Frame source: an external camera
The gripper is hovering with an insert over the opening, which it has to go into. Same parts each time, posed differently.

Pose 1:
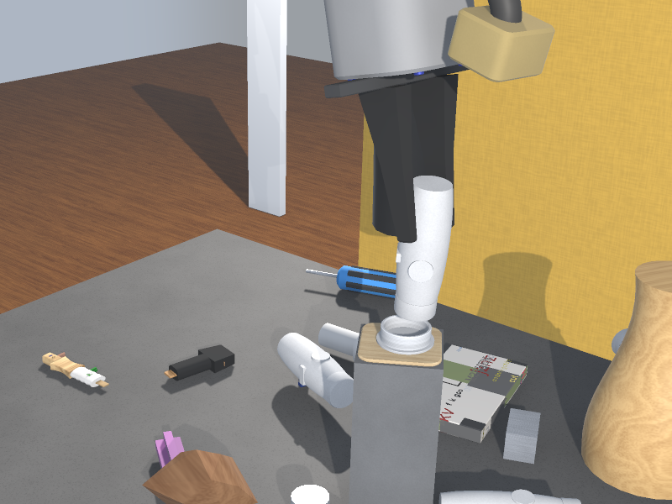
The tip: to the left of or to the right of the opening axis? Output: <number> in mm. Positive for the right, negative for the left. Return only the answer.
3.9

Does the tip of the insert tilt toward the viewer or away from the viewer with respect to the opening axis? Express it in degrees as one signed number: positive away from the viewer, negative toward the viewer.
4

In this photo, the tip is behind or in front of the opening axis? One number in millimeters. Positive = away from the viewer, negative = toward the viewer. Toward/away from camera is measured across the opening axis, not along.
4.0
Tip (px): (414, 311)
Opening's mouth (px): (406, 325)
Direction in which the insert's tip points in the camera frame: [-0.08, 0.89, 0.45]

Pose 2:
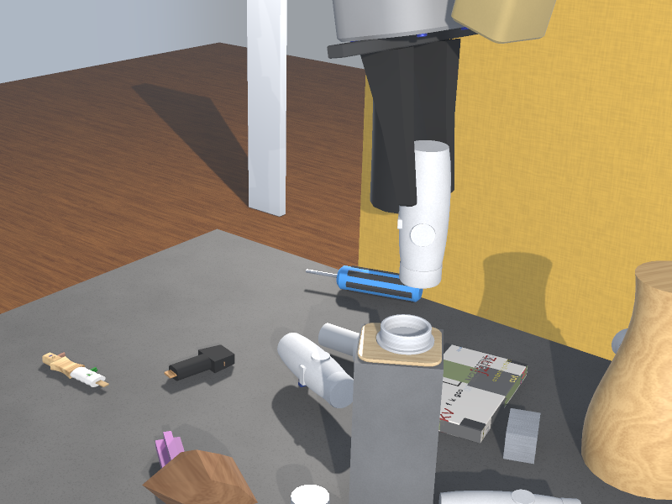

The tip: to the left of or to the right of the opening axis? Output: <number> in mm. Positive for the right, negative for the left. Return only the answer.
5.9

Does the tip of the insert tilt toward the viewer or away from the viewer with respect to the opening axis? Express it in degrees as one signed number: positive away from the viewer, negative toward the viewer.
0

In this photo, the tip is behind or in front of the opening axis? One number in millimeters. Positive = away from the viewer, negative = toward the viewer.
10.1
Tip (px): (420, 279)
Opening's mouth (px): (406, 325)
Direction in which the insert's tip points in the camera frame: [-0.02, 0.92, 0.39]
